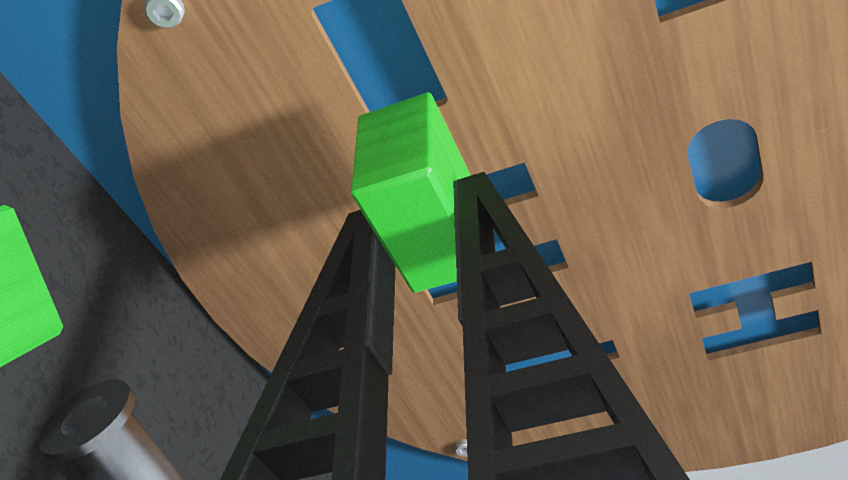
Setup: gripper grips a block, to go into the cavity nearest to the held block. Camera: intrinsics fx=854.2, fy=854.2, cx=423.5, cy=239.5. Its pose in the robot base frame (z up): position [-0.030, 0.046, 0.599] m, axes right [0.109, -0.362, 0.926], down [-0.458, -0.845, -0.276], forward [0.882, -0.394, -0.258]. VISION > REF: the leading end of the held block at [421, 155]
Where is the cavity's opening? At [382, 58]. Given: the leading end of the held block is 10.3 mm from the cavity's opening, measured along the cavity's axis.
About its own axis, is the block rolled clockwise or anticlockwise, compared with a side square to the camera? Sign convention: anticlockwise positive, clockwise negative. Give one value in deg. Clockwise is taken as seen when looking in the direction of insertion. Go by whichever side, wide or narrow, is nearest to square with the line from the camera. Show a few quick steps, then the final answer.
Across its leading end, its midline runs from [390, 164] to [452, 144]
Square to the camera, that would run from [387, 154] to [454, 155]
So it's rolled about 23° anticlockwise
Answer: +23

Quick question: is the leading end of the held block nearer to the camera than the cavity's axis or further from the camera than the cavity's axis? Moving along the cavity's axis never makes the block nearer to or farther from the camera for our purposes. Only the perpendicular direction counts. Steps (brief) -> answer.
Leading end at [421, 155], cavity at [382, 58]
Gap along the axis ≈ 10.3 mm
Pushed straight in, it lands at [420, 123]
Its miss has a component of 64.1 px further from the camera
Scale that way ≈ 4.25 px/mm
Offset = 64.1 / 4.25 = 15.1 mm
Answer: further

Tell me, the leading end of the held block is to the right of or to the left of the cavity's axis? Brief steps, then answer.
Leading end at [421, 155], cavity at [382, 58]
Gap along the axis ≈ 10.3 mm
Pushed straight in, it lands at [420, 123]
Its miss has a component of 39.7 px to the right
Scale that way ≈ 5.08 px/mm
Offset = 39.7 / 5.08 = 7.8 mm
Answer: right

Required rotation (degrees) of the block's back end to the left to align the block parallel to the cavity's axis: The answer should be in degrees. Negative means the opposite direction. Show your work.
Leading end at [421, 155]
20 mm back along its center line: [420, 225]
If it were straight, that would be at [421, 225]
The difference has a component of 0.9 px to the left
At about 5.62 px/mm, that's 0.9 / 5.62 = 0.2 mm
Its back end leans asin(0.2 / 20) = 1° that way, so its leading end points to the right
Answer: -1

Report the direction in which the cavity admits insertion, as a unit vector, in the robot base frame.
[0.95, 0.31, 0.00]

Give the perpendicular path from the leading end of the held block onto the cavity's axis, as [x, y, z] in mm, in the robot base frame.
[-5.2, 16.1, -1.0]

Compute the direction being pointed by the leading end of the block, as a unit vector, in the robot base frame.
[0.95, 0.31, 0.01]
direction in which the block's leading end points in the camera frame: [0.00, -0.70, 0.72]
